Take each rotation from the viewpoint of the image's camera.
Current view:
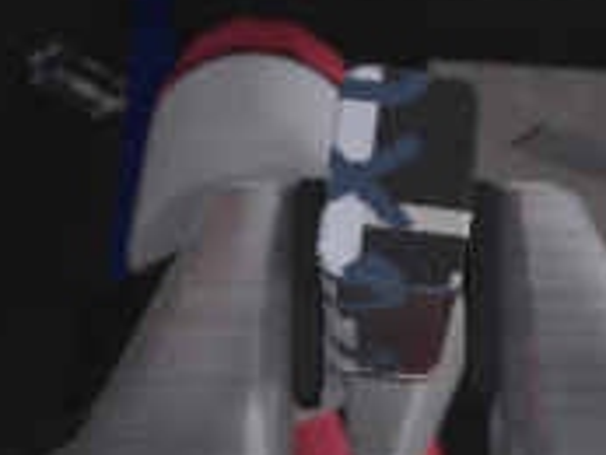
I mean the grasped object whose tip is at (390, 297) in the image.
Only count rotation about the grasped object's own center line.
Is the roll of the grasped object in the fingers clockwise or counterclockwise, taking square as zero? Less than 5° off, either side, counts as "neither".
Clockwise
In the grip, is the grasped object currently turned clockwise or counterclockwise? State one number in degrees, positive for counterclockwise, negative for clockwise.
-6
